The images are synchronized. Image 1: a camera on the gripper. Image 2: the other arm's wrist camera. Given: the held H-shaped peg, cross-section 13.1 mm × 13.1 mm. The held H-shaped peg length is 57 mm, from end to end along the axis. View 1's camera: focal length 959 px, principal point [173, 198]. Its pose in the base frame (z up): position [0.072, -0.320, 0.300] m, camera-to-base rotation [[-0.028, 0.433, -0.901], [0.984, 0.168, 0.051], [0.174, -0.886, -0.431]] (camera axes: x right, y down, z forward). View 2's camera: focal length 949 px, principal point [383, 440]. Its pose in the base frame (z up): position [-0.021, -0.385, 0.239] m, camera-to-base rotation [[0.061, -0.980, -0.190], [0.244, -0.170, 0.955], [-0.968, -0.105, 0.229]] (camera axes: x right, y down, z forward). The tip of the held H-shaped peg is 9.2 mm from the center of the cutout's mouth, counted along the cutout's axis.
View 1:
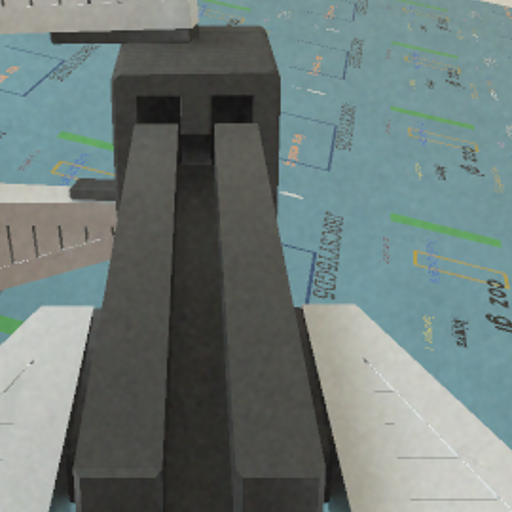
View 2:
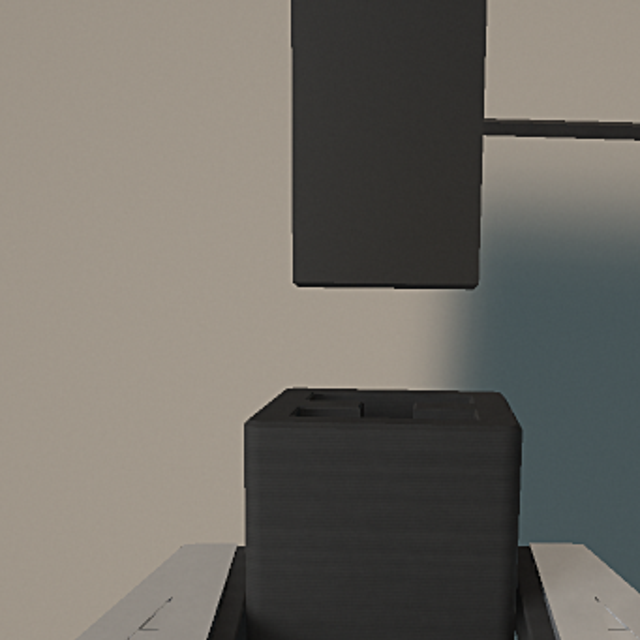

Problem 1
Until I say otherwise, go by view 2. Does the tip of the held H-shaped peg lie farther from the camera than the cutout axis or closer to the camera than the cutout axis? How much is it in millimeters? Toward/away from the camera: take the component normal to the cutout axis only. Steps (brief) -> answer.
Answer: View 2: tip at [389, 286], cutout at [388, 404]
View 1: tip at [196, 180], cutout at [196, 151]
Let g be the gap along the axis, d the offset away from view 2's camera, and s the offset to the right in view 2
s ≈ 0.0 mm
In view 2 it looks 9.1 mm out along the axis: 0.99 g + 0.14 d = 9.1
In view 1 it looks 0.0 mm across the axis (right is positive): 1.0 d + 0.05 s = 0.0
Solving: g = 9.2 mm, d = 0.0 mm
=> 0.0 mm
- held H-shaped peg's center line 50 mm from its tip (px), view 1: [199, 480]
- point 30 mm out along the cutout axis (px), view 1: [197, 266]
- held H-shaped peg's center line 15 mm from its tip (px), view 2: [392, 82]
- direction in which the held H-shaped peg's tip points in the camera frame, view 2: [-0.01, 0.98, 0.18]
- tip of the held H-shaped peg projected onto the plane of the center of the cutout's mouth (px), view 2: [388, 404]
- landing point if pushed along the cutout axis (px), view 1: [196, 151]
